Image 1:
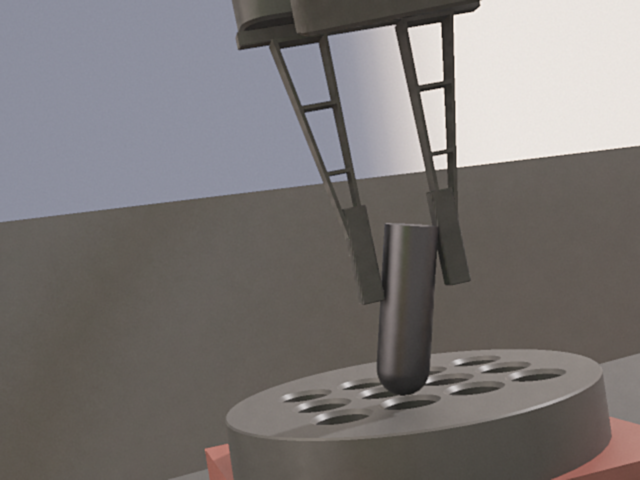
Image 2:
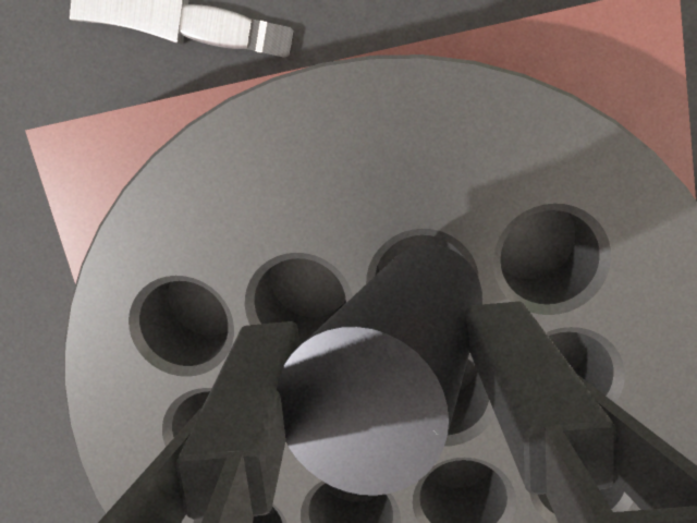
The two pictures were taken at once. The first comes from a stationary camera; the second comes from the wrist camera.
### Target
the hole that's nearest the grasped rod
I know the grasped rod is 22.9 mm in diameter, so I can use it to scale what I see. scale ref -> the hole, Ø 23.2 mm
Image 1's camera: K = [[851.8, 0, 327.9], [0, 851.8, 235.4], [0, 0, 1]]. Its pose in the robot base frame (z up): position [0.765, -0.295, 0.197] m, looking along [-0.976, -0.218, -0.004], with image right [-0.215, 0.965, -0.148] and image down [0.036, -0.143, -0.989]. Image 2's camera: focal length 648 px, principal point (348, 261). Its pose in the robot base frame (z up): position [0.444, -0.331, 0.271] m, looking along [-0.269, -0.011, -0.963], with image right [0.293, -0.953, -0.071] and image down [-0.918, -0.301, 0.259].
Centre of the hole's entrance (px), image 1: (409, 401)
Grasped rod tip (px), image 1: (401, 394)
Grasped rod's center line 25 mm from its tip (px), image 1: (404, 336)
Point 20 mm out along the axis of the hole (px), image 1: (402, 355)
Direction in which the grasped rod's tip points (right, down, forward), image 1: [-0.05, 1.00, 0.05]
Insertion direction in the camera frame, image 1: [0.15, 0.99, 0.00]
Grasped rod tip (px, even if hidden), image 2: (436, 285)
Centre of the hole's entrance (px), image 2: (422, 283)
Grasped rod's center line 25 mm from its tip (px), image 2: (419, 313)
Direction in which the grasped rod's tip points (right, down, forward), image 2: [0.26, -0.19, 0.95]
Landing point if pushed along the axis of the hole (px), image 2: (435, 280)
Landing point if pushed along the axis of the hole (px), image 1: (402, 403)
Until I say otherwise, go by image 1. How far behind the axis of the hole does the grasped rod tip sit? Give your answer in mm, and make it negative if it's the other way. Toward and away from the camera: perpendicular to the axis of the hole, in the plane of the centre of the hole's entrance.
-1.2
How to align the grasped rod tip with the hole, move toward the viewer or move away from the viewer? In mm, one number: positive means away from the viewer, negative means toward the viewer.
1.2
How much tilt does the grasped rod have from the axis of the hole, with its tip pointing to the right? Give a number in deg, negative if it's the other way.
-12
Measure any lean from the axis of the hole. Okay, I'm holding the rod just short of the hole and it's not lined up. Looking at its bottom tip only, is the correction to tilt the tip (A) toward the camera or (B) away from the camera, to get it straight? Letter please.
A
